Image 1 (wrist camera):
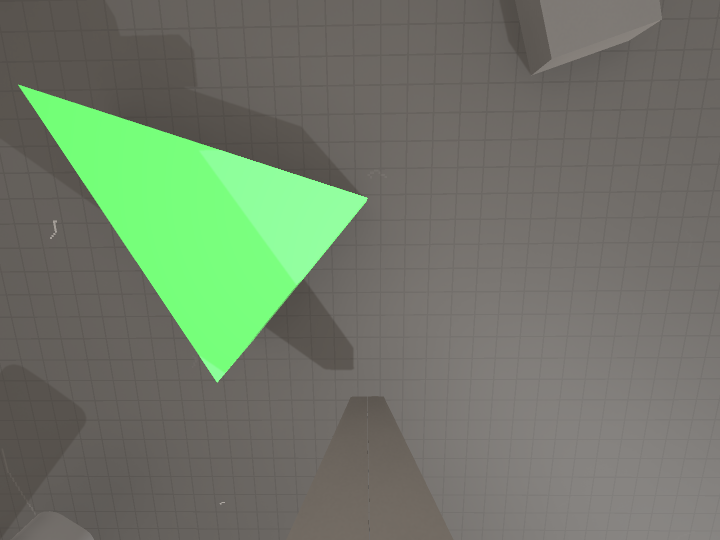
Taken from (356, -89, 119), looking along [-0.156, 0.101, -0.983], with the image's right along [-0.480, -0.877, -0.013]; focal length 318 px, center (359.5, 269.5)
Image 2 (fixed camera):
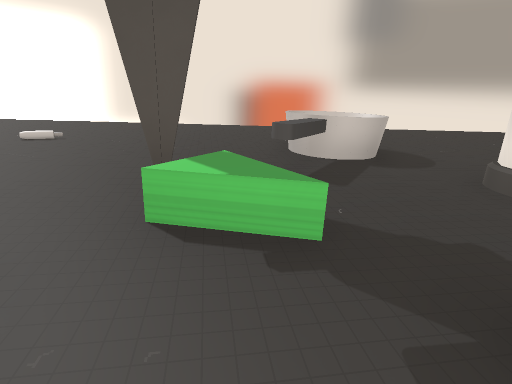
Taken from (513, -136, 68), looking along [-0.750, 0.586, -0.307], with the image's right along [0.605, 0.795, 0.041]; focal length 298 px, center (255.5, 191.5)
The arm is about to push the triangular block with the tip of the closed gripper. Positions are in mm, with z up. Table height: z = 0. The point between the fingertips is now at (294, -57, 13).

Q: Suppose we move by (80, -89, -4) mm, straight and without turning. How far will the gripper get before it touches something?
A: All the way
